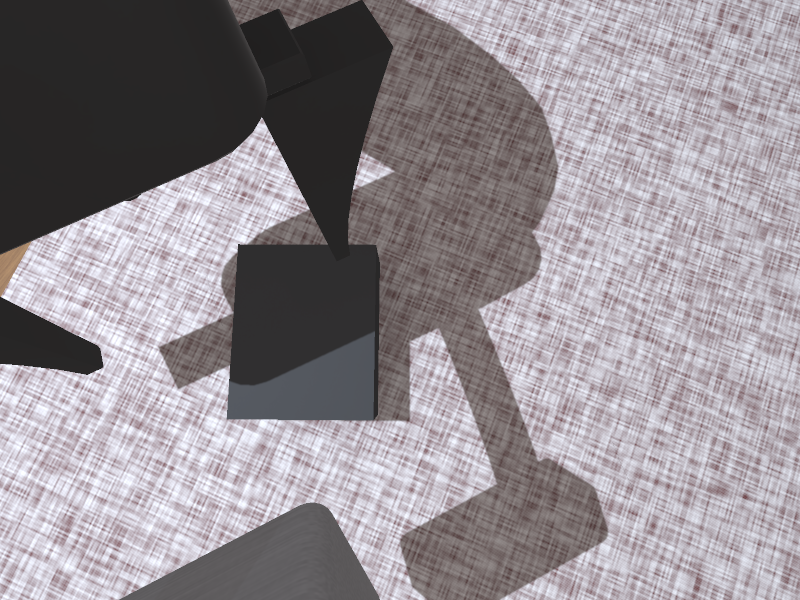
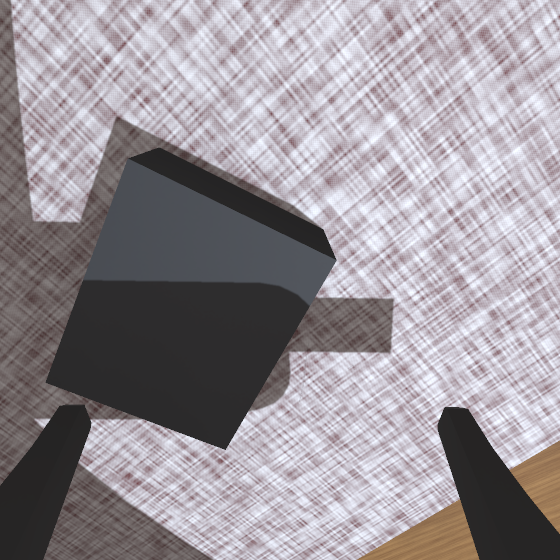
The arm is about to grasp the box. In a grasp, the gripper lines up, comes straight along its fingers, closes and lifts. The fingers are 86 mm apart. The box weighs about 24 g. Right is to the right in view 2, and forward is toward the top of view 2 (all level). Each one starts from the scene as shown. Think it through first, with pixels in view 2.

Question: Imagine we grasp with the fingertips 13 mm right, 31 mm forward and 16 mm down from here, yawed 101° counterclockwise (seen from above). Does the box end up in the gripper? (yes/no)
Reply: Open fingertips: (289, 89) and (334, 409)
Their height above the table: 24 mm
Way in: clear.
The fingers overlap it by 5 mm from their tips.
They meet a corner or a slope.
That's too steep for friction to hold.
Answer: no

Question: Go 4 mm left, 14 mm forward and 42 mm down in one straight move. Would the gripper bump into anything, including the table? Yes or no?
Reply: Path of the gripper's tip: (266, 414) to (255, 293)
Height above the table: 40 mm to -2 mm
After 12 mm, a finger hits the box at (86, 382).
Answer: Yes

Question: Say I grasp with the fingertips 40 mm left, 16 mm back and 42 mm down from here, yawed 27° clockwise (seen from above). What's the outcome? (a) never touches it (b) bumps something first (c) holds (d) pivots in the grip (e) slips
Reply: Open fingertips: (28, 321) and (262, 419)
Their height above the table: -1 mm
Way in: a finger hits the table at (267, 432).
Answer: b

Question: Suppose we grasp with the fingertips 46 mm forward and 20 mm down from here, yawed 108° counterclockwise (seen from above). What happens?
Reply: Open fingertips: (204, 17) and (309, 354)
Their height above the table: 20 mm
Way in: clear.
The fingers overlap it by 10 mm from their tips.
They meet a corner or a slope.
That's too steep for friction to hold.
Answer: It slips out as the fingers close.

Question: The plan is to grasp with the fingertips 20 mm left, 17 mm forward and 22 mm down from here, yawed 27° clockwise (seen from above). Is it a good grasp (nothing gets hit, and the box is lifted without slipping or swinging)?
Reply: Open fingertips: (38, 241) and (327, 373)
Their height above the table: 19 mm
Way in: clear.
The fingers overlap it by 11 mm from their tips.
Width at the pads: 52 mm
Once gripped, the pads press on it head-on.
Weight: about 24 g
Center of mass: (193, 301)
The pads can hold that.
Answer: Yes.

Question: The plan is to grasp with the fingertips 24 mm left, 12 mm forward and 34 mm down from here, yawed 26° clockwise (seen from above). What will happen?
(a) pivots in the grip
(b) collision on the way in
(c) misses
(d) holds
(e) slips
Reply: Open fingertips: (49, 249) and (311, 363)
Their height above the table: 6 mm
Way in: clear.
The fingers overlap it by 24 mm from their tips.
Width at the pads: 52 mm
Once gripped, the pads press on it head-on.
Weight: about 24 g
Center of mass: (193, 301)
The pads can hold that.
Answer: d

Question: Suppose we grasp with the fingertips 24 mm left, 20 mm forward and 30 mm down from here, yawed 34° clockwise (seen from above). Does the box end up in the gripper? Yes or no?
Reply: Open fingertips: (45, 207) and (302, 365)
Their height above the table: 10 mm
Way in: clear.
The fingers overlap it by 20 mm from their tips.
Width at the pads: 54 mm
Once gripped, the pads press on it about 5° from head-on.
Weight: about 24 g
Center of mass: (193, 301)
The pads can hold that.
Answer: Yes

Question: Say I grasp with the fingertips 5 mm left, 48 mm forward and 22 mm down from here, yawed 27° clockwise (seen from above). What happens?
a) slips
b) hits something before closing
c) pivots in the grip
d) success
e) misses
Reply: Open fingertips: (78, 114) and (387, 276)
Their height above the table: 18 mm
Way in: clear.
The fingers overlap it by 12 mm from their tips.
Width at the pads: 52 mm
Once gripped, the pads press on it head-on.
Weight: about 24 g
Center of mass: (193, 301)
The pads can hold that.
Answer: d
